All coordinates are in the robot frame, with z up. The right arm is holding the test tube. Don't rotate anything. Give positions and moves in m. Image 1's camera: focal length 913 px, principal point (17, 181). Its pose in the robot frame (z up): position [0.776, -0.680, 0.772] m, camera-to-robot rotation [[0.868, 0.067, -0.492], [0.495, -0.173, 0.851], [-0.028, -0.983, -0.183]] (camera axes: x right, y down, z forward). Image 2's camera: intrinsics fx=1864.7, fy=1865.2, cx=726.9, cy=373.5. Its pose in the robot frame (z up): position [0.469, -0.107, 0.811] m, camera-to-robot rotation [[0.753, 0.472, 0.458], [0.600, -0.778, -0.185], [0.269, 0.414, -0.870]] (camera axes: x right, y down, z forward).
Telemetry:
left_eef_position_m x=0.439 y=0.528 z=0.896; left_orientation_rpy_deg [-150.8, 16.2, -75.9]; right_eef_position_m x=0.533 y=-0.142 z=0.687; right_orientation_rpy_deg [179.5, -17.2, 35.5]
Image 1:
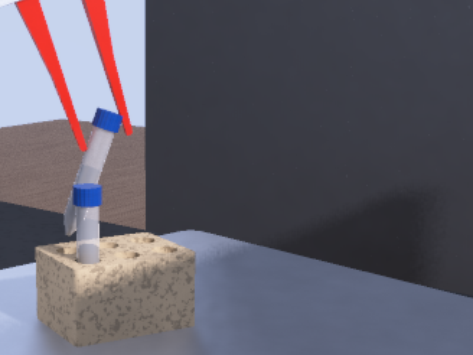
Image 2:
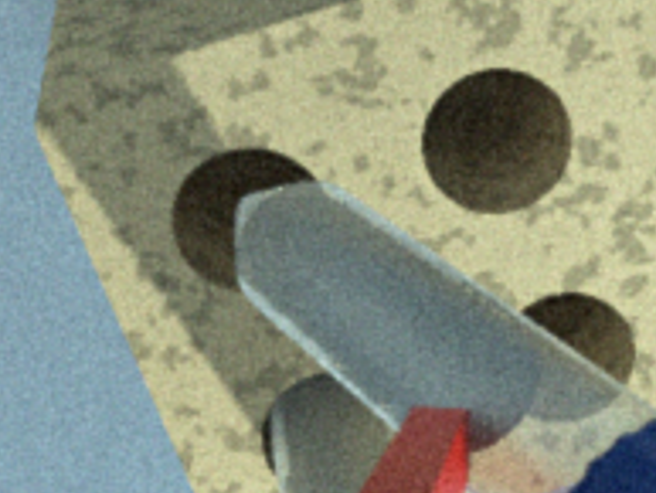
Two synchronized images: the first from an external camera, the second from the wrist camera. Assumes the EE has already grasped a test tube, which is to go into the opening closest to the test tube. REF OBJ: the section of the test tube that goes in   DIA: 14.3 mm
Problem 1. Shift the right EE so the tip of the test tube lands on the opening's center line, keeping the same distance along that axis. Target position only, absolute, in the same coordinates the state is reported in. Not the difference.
x=0.536 y=-0.146 z=0.687
